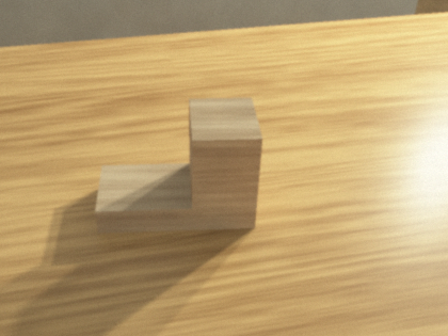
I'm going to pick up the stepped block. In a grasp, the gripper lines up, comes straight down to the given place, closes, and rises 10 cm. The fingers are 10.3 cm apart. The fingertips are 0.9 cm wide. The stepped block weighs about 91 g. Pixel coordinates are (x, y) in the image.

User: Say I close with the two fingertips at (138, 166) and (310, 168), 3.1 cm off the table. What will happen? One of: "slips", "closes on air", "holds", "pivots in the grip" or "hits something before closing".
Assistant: holds
